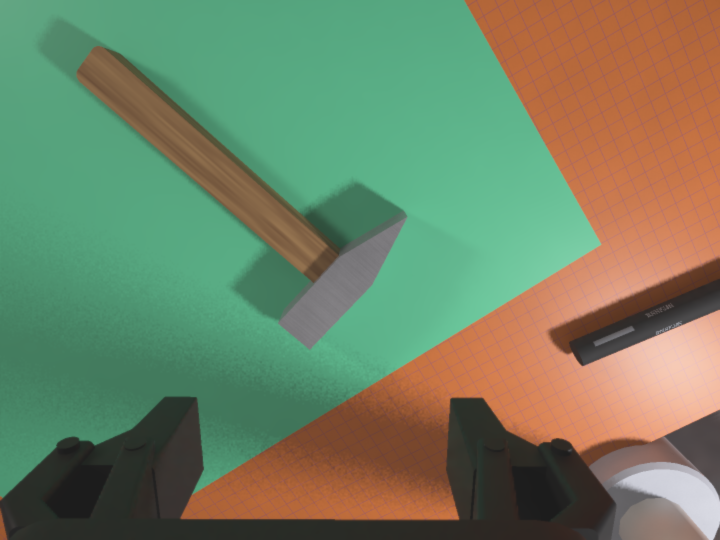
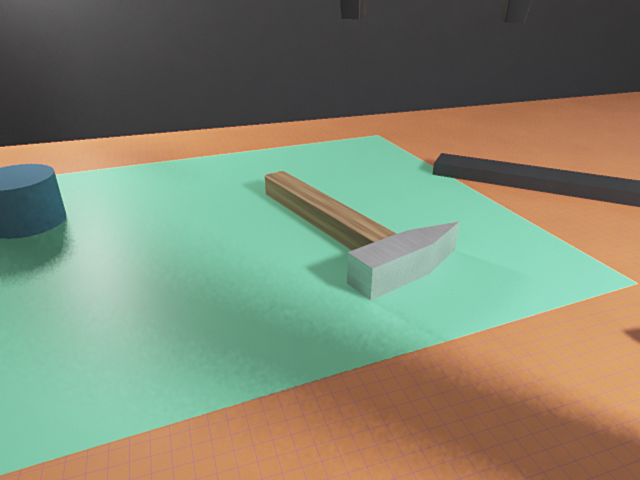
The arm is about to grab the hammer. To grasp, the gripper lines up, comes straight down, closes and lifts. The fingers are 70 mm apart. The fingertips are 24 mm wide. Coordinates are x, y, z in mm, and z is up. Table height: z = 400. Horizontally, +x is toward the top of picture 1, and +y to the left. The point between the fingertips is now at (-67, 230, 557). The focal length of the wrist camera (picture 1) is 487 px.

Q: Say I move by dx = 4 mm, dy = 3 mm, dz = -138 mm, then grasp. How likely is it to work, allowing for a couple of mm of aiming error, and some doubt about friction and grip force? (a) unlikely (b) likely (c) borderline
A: c

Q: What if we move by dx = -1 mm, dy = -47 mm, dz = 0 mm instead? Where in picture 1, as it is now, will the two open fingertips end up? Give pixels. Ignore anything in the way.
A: (368, 437) and (615, 438)

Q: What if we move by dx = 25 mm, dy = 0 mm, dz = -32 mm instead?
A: (224, 313) and (434, 313)

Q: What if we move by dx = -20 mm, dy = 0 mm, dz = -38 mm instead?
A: (238, 422) and (427, 423)

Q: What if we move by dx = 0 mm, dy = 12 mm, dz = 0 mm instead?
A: (158, 434) and (405, 435)

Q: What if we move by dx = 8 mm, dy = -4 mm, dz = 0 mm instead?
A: (212, 410) and (464, 411)

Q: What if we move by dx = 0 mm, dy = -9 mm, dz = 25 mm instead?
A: (206, 497) and (506, 498)
